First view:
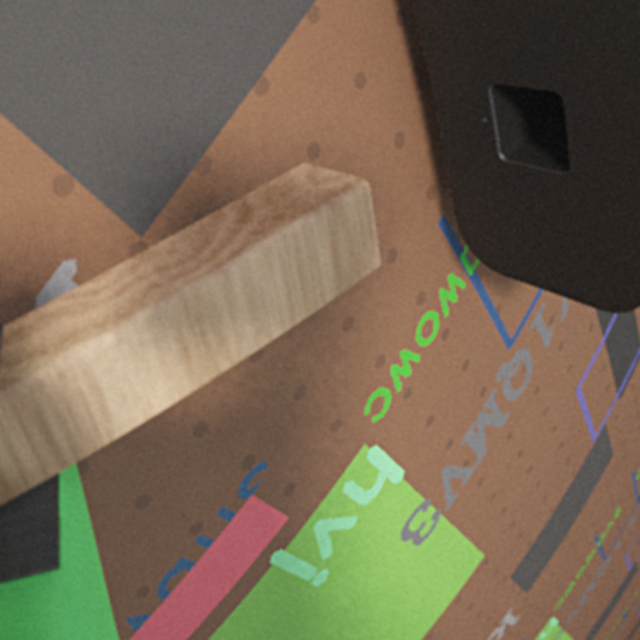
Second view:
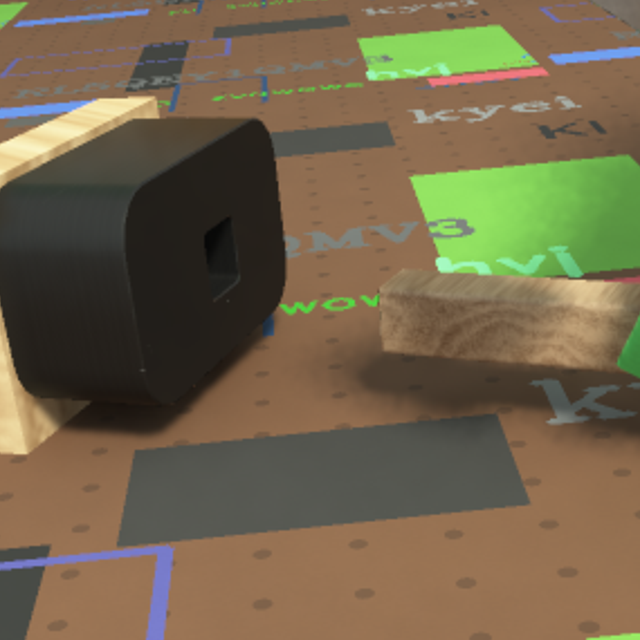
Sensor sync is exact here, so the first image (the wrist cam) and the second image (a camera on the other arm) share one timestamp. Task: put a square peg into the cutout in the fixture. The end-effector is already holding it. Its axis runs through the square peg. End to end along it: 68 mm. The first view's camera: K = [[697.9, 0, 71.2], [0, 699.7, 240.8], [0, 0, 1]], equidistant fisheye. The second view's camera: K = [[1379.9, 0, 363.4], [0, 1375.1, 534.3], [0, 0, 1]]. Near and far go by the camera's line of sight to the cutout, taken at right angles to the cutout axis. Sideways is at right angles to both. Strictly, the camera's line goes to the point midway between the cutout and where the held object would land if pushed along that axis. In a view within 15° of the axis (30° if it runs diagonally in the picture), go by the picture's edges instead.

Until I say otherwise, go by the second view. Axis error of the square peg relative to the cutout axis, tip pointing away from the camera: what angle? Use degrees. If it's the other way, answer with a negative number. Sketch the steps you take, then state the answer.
If it were straight, the square peg would be seen about 72° from end-on
It's seen about 67° from end-on
Its back end leans 72 - 67 = 5° towards the camera, so its tip points away from the camera
Final answer: 5
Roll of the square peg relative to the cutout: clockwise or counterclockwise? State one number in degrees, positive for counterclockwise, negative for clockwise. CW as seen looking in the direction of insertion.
-1
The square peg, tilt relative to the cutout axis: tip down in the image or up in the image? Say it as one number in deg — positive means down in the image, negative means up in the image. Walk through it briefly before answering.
Tip at (393, 310)
30 mm back along its center line: (554, 322)
If it were straight, that would be at (557, 316)
The difference has a component of 5.4 px down in the image
At about 5.86 px/mm, that's 5.4 / 5.86 = 0.9 mm
Its back end leans asin(0.9 / 30) = 2° that way, so its tip points up in the image
Final answer: -2
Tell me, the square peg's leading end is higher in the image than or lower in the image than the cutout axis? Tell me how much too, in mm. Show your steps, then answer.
Tip at (393, 310), cutout at (222, 258)
Gap along the axis ≈ 34.1 mm
Pushed straight in, it lands at (220, 303)
Its miss has a component of 45.7 px down in the image
Scale that way ≈ 5.4 px/mm
Offset = 45.7 / 5.4 = 8.5 mm
Final answer: 8.5 mm lower
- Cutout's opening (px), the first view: (529, 128)
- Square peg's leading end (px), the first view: (341, 213)
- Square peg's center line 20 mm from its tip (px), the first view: (218, 289)
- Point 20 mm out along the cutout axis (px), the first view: (457, 194)
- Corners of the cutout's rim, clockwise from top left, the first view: (488, 84), (561, 94), (568, 174), (500, 159)
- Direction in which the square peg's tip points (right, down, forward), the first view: [0.86, -0.44, 0.27]
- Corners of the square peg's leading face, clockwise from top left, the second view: (377, 288), (403, 267), (408, 330), (382, 354)
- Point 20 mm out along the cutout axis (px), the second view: (322, 260)
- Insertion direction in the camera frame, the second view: [-0.94, -0.09, 0.32]
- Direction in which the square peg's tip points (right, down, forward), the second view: [-0.91, -0.13, 0.39]
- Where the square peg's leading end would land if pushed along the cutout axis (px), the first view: (484, 101)
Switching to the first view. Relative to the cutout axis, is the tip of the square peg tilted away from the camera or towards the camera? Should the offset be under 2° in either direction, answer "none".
Away
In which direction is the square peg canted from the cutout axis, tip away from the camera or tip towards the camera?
Away
